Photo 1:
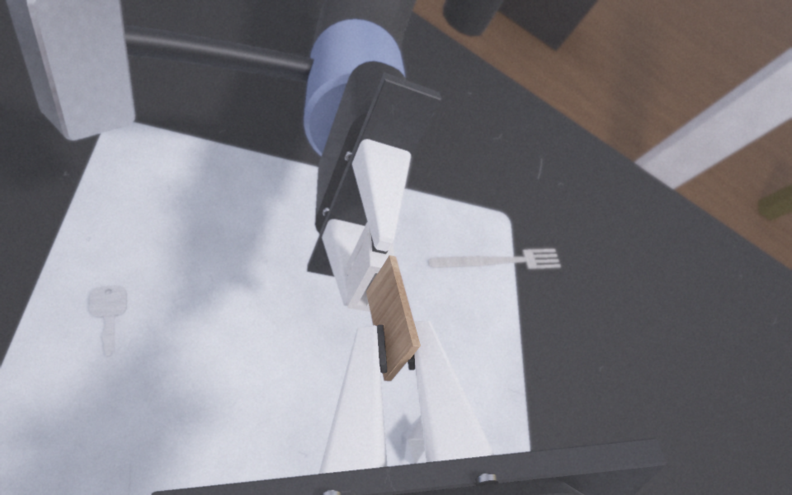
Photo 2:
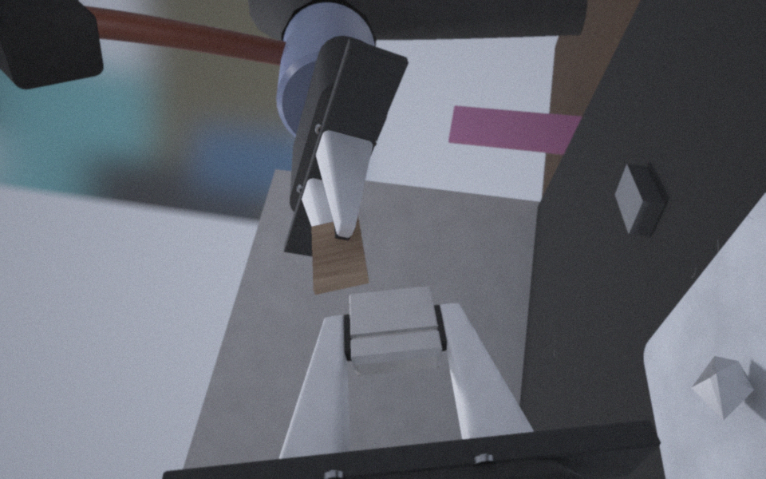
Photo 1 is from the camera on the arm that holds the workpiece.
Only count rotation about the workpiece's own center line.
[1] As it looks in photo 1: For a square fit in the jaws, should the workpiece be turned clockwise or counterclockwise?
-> Counterclockwise
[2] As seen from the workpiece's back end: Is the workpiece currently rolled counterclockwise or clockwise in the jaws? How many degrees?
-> Clockwise, 29.7 degrees
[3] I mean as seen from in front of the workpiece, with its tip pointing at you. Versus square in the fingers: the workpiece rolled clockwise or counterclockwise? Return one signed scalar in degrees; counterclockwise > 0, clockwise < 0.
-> 29.7
